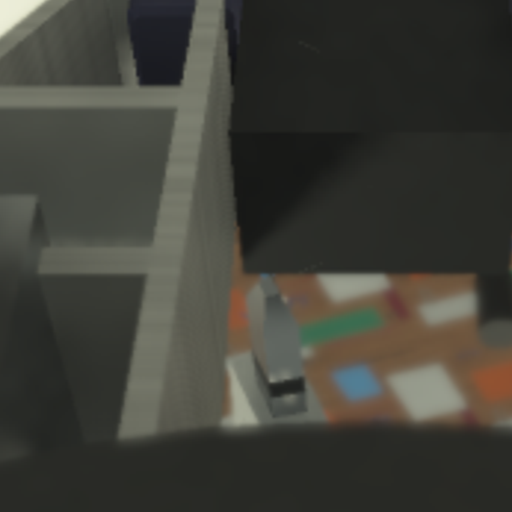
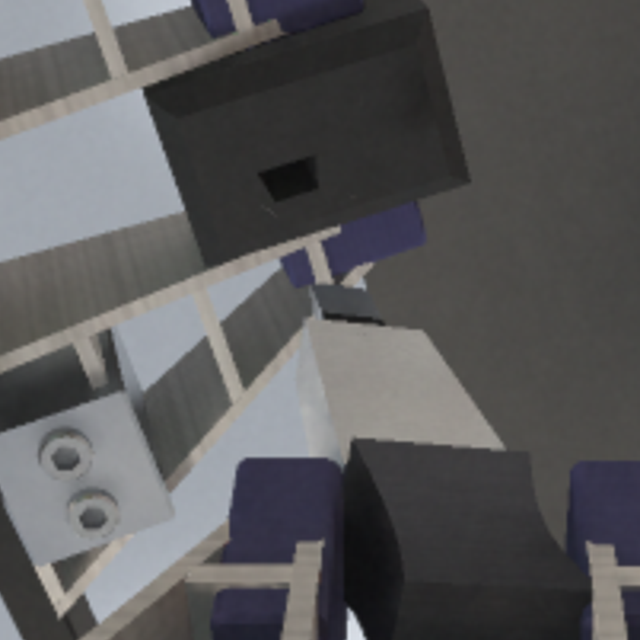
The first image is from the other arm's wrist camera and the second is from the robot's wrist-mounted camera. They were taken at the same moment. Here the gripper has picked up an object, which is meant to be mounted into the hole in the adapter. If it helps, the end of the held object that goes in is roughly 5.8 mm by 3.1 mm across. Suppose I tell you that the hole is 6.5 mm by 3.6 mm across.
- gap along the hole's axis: 1.42 cm
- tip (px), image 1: (268, 286)
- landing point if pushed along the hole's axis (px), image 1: (259, 176)
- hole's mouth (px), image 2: (291, 179)
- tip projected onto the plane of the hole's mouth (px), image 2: (311, 240)
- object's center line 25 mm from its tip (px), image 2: (376, 395)
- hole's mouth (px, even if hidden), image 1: (346, 177)
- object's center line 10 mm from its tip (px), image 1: (275, 354)
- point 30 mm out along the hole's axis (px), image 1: (350, 391)

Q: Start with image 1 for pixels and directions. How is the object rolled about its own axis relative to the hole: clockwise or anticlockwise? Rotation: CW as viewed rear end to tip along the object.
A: clockwise

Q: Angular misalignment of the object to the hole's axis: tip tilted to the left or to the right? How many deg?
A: left, 1 degree

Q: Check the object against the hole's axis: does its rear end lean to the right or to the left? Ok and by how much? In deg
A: right, 1 degree
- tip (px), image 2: (332, 290)
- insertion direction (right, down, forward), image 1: [0.00, -0.76, -0.65]
